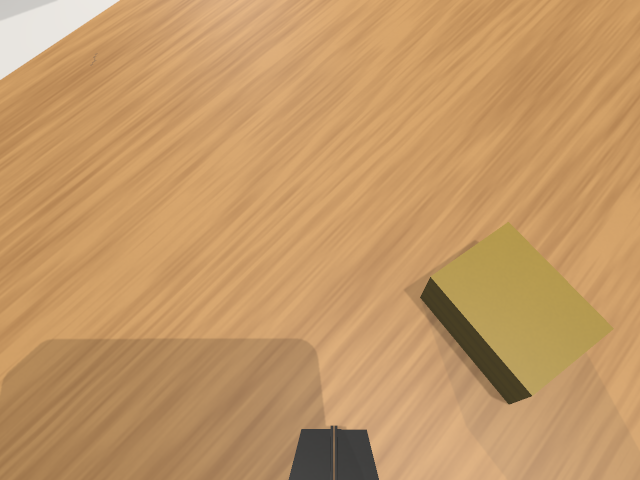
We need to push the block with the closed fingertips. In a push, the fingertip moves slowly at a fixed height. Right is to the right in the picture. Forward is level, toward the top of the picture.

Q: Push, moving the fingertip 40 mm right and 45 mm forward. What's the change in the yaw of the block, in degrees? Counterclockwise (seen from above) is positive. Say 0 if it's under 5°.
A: -31

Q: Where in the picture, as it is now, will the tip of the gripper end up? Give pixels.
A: [483, 264]

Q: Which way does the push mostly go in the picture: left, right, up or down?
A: up
